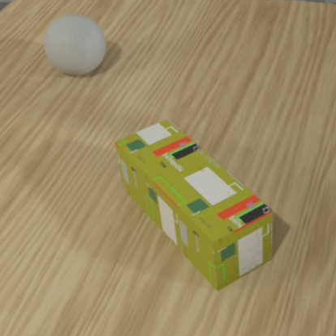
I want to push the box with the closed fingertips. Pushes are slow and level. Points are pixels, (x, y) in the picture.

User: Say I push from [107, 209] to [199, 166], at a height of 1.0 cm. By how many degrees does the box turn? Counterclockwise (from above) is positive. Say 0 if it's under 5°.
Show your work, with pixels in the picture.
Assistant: In the picture, it goes mostly right.
The center of mass is at [190, 198]. Projected to the push's height, it's at [191, 209].
The push's line passes above the center of mass.
Pushing right, above the center of mass, turns it clockwise.
Answer: -49
